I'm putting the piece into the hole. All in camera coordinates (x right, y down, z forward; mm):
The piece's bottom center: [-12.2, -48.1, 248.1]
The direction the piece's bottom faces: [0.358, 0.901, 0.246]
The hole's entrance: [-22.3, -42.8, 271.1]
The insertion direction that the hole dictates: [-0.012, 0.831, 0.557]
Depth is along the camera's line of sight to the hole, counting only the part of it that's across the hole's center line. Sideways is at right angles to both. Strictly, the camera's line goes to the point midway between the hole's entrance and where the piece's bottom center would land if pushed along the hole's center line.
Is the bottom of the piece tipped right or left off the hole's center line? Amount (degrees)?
right, 20.3°
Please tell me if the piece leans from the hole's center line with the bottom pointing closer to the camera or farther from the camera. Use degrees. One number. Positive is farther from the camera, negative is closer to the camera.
-20.0
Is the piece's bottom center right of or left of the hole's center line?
right
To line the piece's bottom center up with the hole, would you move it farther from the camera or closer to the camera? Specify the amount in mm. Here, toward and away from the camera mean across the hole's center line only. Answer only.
farther, 17 mm
